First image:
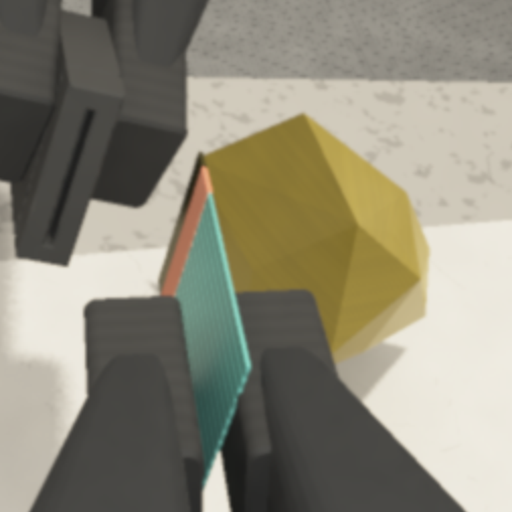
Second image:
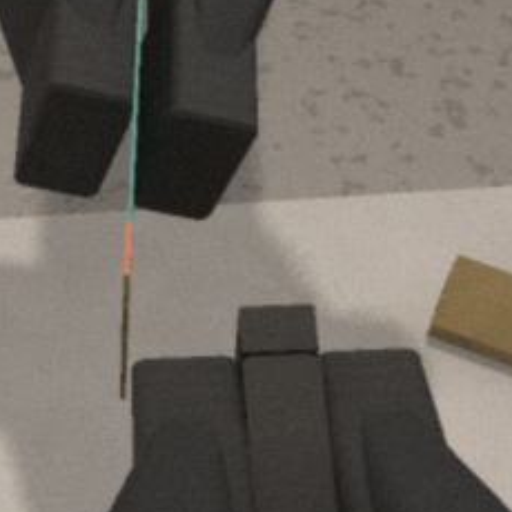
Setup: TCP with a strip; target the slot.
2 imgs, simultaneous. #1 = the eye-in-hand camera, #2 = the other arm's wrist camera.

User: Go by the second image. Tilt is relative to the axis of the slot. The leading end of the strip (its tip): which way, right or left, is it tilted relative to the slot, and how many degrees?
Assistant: Left, 3.9°
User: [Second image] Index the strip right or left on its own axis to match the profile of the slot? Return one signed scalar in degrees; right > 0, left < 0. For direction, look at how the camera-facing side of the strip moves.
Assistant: -2.8
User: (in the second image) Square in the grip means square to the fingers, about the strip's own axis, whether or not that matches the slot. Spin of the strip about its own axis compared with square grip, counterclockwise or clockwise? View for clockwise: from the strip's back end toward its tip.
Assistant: clockwise
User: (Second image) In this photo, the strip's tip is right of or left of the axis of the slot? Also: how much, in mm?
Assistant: left, 15 mm
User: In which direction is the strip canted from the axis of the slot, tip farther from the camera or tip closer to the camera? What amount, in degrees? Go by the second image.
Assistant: closer, 0.3°
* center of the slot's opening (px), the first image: (69, 180)
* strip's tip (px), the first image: (179, 217)
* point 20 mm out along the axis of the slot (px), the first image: (83, 271)
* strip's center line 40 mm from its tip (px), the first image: (216, 428)
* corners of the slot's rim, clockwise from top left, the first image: (86, 110), (95, 112), (52, 246), (44, 244)
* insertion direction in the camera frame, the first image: [-0.11, -0.53, 0.84]
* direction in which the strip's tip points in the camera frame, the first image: [-0.05, -0.52, 0.86]
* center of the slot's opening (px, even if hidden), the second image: (268, 367)
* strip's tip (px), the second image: (123, 357)
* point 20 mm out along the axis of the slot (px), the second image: (253, 203)
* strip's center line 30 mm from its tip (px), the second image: (135, 123)
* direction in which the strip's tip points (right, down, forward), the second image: [-0.03, 0.87, -0.50]
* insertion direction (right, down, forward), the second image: [0.04, 0.87, -0.50]
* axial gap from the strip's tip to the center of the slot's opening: 2 mm
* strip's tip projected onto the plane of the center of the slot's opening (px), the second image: (124, 376)
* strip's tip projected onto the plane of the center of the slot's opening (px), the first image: (177, 208)
